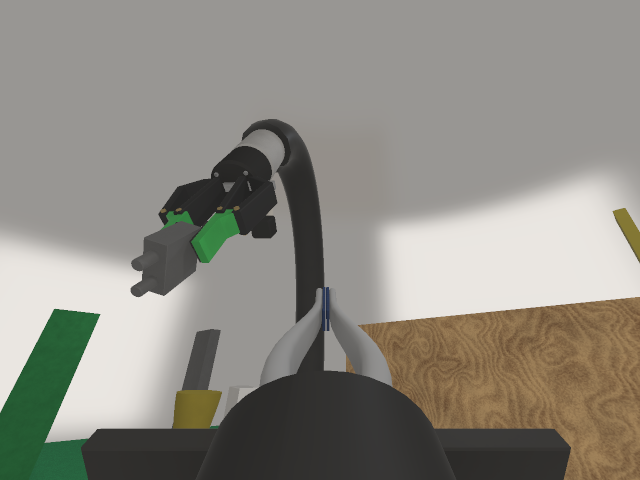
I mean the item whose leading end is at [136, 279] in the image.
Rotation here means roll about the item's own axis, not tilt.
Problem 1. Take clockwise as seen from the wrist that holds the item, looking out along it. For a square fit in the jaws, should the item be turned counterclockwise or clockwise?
clockwise

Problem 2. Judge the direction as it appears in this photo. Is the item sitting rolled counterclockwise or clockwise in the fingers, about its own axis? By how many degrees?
clockwise, 20°

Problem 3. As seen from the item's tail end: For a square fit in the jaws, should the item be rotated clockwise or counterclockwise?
clockwise

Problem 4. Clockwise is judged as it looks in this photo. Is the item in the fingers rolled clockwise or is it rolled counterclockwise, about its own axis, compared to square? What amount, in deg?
clockwise, 20°
